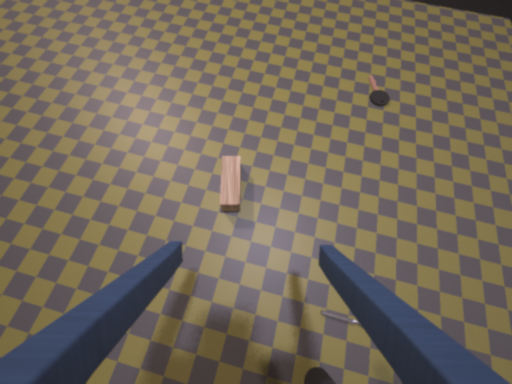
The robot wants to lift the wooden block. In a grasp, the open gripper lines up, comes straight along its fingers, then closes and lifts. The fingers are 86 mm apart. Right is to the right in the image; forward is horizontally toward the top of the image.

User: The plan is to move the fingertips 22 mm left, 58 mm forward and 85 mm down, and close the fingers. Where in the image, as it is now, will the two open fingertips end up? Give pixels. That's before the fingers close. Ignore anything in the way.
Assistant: [191, 204] and [270, 206]

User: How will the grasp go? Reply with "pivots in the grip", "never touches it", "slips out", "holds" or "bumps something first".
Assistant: holds
